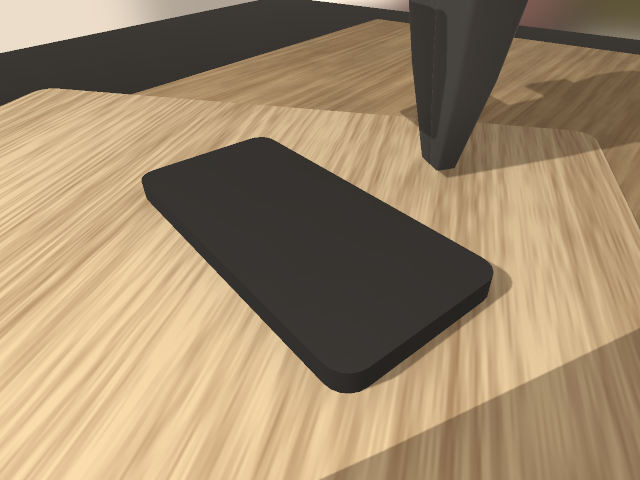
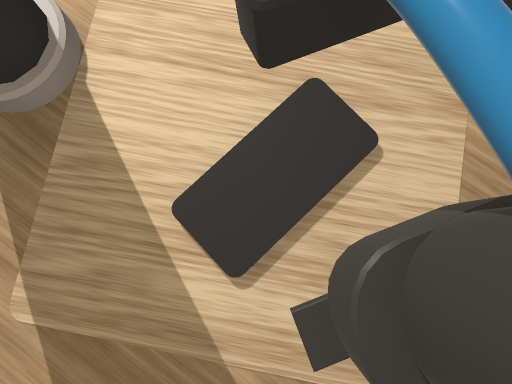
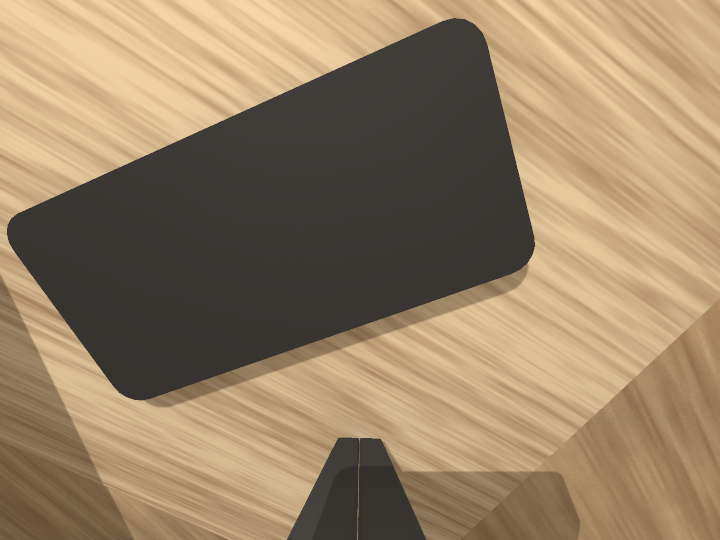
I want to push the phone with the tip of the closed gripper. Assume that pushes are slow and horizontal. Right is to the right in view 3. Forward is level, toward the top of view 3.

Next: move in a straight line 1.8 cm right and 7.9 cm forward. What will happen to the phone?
It slides, and turns counterclockwise by about 20° (seen from above).

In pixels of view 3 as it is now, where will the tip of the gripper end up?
[422, 230]

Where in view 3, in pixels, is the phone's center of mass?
[273, 240]

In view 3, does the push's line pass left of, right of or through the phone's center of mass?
Right of it

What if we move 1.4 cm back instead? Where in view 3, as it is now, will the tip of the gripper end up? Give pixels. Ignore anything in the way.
[359, 474]
